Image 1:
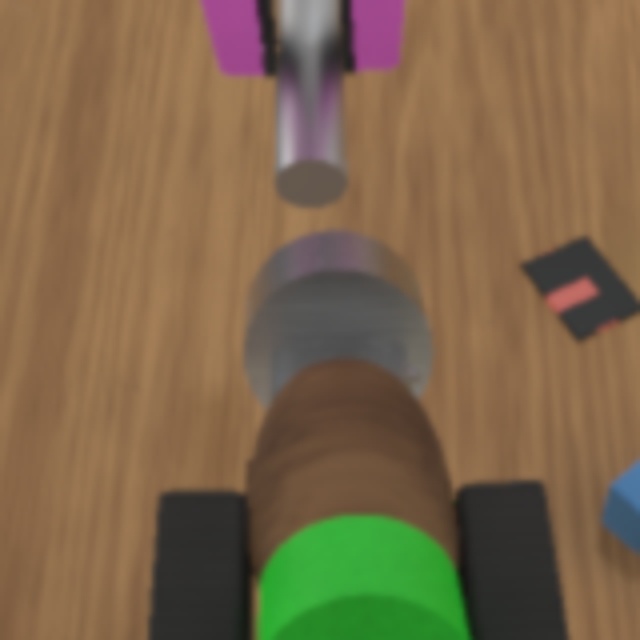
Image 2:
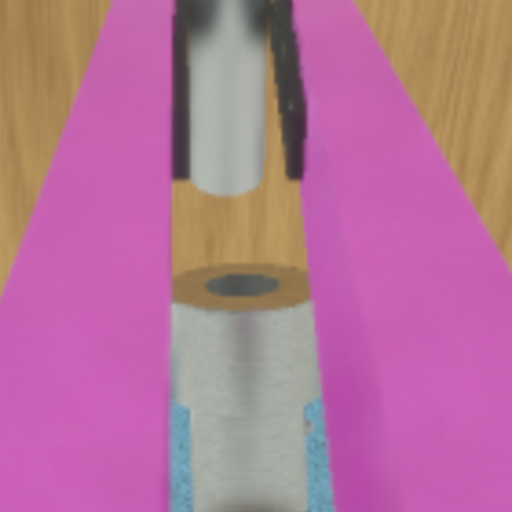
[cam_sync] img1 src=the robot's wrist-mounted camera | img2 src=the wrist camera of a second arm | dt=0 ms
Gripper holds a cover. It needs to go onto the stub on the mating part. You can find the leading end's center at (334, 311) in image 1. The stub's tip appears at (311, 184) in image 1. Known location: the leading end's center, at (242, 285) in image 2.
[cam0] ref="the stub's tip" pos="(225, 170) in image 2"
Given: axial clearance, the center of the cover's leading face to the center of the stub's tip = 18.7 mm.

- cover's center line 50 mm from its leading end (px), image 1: (354, 542)
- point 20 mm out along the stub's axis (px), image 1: (312, 316)
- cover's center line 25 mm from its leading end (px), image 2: (249, 488)
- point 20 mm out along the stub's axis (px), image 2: (222, 299)
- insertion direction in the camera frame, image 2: [0.00, -0.86, -0.51]
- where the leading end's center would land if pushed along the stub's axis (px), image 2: (246, 164)
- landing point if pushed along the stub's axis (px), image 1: (331, 189)

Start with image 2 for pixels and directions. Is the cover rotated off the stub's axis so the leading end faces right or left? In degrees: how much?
left, 4°

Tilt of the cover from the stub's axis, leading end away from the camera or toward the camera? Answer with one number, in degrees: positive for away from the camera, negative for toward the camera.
+28

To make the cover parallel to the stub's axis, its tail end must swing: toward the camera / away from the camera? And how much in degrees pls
away, 28°

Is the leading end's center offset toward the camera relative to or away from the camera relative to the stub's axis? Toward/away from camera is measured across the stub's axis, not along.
away

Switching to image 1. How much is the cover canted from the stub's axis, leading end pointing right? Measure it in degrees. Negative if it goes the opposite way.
-1

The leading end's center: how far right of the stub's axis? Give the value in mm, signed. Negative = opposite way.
+2.4

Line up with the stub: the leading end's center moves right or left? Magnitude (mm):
left, 2.4 mm
